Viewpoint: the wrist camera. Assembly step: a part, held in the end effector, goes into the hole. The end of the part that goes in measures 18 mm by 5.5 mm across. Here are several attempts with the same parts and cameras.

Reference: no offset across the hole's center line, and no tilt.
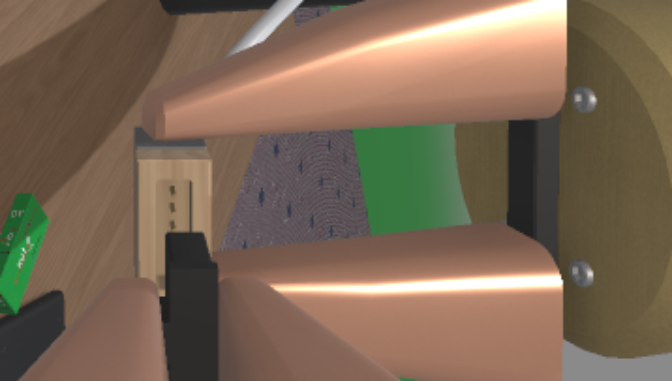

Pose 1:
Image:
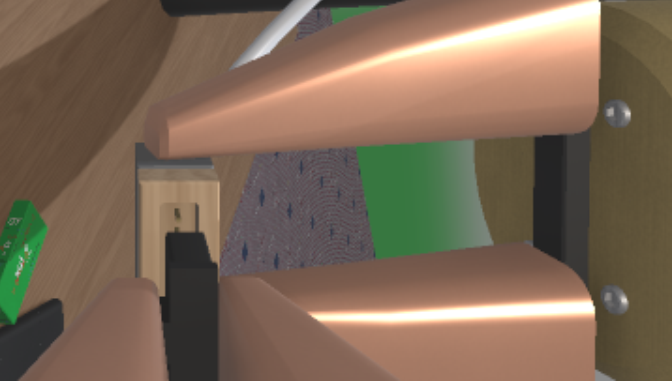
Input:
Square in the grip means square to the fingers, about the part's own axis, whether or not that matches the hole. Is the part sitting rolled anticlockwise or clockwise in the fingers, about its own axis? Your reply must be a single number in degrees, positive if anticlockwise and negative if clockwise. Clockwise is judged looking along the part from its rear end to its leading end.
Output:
0.0
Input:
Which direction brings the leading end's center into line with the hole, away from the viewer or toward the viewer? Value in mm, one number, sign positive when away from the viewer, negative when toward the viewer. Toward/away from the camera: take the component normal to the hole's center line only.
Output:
0.0
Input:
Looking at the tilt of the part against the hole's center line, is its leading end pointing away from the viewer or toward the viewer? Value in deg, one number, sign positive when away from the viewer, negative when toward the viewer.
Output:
0.0
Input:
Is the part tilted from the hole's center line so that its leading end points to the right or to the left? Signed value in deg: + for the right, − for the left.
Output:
0.0
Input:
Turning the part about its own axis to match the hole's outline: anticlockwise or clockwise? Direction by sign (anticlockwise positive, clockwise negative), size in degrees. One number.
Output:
0.0
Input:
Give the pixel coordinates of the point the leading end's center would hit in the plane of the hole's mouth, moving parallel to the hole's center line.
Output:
(179, 262)
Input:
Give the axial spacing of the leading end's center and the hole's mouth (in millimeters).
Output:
10.8 mm

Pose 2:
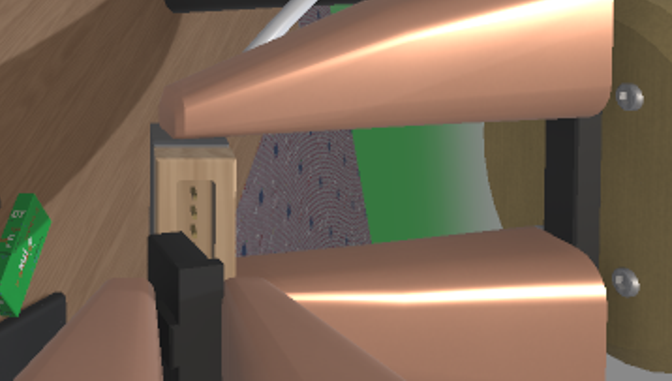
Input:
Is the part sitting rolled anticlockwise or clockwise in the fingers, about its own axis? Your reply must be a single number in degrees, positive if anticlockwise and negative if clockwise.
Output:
+0.1
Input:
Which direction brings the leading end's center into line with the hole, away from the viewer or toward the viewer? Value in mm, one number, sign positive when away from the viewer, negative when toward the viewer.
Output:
-2.2
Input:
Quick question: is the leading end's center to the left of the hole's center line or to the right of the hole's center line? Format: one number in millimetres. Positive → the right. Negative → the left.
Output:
-5.9
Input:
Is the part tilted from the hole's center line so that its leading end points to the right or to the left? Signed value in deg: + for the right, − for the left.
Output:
-15.3
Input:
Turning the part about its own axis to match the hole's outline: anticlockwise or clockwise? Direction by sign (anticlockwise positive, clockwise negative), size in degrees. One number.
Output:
-0.3
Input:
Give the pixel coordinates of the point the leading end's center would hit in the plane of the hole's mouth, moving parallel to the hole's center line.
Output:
(160, 260)
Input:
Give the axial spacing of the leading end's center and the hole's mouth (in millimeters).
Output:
12.0 mm

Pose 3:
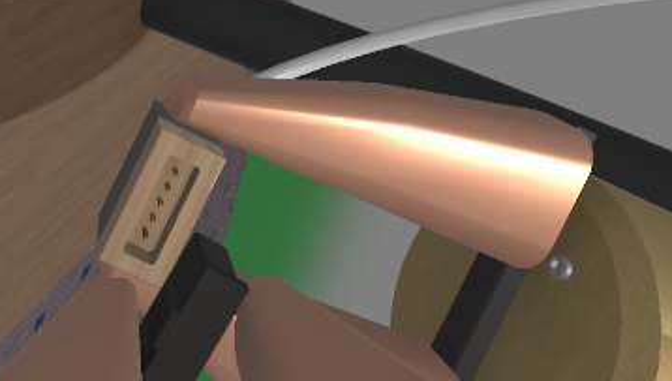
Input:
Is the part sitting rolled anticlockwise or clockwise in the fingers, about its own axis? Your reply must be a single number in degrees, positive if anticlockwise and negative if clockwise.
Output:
-30.5
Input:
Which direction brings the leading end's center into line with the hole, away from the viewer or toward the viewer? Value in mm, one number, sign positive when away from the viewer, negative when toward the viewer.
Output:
-3.2
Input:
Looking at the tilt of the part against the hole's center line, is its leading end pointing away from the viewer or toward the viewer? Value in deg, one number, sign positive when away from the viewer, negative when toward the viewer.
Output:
-0.2
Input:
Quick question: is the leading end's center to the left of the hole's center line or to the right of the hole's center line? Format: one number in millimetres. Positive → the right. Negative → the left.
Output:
+0.7
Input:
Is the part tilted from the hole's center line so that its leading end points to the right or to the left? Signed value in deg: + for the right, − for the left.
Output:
-0.5
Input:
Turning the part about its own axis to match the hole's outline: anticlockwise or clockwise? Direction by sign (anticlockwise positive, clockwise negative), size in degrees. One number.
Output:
+4.5
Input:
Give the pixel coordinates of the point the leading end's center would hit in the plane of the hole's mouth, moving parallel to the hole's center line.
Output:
(168, 228)
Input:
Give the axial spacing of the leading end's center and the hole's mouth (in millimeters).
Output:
25.0 mm

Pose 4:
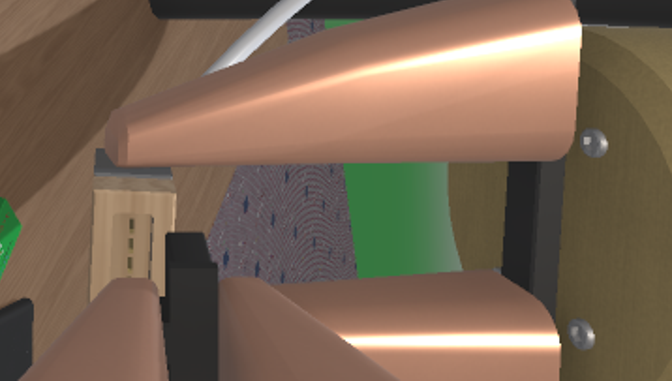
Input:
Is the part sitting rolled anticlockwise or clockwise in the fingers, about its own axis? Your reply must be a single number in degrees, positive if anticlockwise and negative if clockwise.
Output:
0.0
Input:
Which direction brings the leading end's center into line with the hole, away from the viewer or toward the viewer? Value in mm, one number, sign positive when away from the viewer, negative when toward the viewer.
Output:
-0.9
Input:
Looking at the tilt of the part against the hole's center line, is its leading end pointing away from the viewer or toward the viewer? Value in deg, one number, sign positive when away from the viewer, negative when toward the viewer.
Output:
0.0
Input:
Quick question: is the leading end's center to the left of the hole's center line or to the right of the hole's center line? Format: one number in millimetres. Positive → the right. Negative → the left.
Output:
+7.5
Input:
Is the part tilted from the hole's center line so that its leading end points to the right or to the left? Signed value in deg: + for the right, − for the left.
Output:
0.0
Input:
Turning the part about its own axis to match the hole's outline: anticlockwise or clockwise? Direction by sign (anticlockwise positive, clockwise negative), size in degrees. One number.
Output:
-2.9
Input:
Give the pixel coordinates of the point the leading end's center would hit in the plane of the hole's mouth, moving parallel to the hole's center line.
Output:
(181, 275)
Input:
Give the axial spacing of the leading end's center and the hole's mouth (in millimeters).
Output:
6.0 mm

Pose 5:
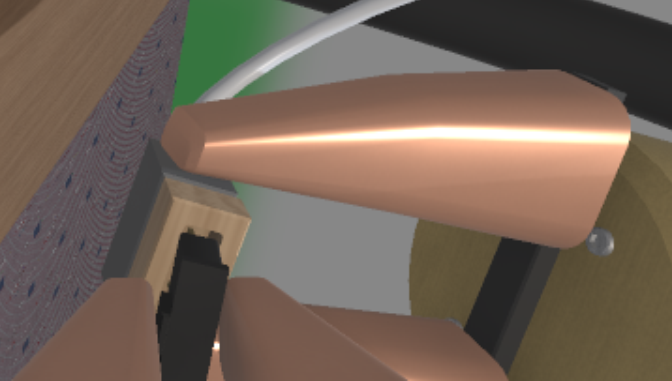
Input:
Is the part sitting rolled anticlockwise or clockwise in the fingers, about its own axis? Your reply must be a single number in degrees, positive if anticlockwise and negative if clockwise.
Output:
-12.2
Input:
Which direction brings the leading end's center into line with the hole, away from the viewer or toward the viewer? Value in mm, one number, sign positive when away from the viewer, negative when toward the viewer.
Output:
+0.2
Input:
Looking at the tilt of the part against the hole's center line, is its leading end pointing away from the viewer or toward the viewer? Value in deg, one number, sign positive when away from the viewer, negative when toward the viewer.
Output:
+12.9
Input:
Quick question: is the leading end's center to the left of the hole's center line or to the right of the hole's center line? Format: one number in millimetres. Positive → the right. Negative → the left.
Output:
-0.1
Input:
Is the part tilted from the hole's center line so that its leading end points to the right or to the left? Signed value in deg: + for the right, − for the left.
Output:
+5.3
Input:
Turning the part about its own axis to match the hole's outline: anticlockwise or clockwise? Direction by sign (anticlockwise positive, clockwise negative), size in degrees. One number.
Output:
-6.8
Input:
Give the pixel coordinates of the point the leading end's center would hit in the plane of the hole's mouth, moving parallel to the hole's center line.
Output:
(182, 286)
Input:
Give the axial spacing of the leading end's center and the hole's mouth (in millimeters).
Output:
3.1 mm

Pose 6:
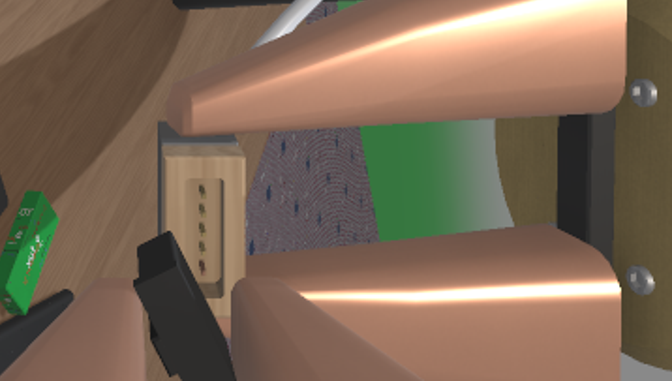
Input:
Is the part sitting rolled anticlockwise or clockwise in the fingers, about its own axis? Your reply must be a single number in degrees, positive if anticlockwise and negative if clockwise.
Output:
+26.5
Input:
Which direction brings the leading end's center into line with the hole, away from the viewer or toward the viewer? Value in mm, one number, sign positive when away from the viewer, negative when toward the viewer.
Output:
-3.0
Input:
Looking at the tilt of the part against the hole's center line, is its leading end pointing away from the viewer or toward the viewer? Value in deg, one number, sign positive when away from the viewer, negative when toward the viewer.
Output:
+0.1
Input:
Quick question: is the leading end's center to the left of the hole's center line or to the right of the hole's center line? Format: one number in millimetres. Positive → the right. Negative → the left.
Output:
-4.9
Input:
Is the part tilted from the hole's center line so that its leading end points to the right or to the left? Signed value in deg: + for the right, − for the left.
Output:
-0.4
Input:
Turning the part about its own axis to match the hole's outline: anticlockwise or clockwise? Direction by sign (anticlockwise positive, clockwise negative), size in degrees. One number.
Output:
-26.5
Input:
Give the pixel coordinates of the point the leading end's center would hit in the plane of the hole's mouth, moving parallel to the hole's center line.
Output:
(176, 263)
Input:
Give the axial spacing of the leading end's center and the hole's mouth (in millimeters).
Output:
10.3 mm
